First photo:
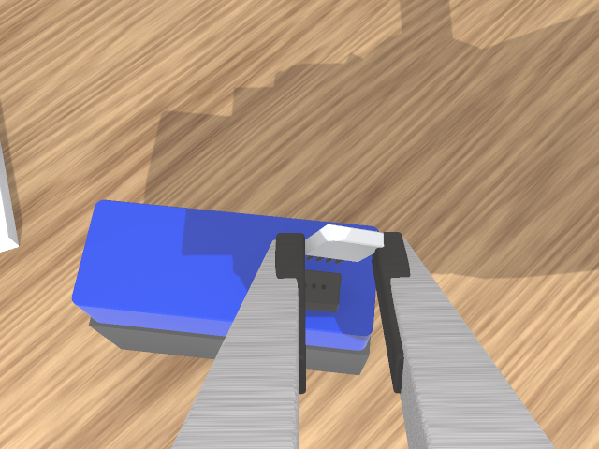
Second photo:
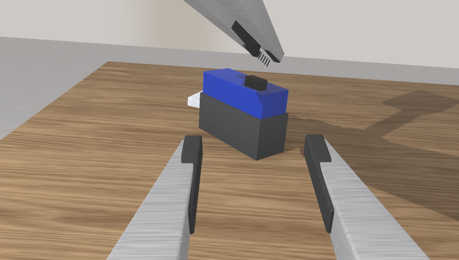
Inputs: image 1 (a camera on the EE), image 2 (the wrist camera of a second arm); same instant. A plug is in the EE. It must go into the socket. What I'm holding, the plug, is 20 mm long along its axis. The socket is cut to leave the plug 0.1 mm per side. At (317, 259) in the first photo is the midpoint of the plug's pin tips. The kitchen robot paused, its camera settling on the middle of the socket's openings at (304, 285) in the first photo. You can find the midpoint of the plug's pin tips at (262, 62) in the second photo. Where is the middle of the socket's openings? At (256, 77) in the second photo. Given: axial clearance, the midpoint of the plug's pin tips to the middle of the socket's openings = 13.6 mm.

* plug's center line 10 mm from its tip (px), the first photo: (336, 248)
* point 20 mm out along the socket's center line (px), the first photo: (304, 260)
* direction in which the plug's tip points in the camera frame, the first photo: [-0.41, 0.31, 0.86]
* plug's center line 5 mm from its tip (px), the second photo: (265, 57)
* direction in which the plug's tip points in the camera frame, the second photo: [-0.33, 0.70, 0.63]
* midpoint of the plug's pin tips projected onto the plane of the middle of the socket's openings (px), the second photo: (261, 78)
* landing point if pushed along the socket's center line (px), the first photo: (316, 276)
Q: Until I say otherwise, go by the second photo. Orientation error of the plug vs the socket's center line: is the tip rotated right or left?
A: left
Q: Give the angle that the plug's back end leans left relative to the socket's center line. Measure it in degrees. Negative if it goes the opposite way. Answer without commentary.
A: -17
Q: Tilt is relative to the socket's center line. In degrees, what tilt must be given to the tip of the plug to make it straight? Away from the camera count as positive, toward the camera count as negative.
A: -18°
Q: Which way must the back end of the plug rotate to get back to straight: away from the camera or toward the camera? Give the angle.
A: Away from the camera, 18°
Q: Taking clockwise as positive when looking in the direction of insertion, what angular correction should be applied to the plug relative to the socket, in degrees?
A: 7°
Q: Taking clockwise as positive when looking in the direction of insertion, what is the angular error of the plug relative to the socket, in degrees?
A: -7°
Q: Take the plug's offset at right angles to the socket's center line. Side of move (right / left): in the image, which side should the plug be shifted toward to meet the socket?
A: Left
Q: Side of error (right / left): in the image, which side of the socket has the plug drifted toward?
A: Right
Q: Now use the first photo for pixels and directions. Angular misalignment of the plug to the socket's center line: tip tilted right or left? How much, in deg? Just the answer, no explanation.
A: 24 deg left
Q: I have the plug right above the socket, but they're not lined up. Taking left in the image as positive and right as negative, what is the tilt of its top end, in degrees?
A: -24°
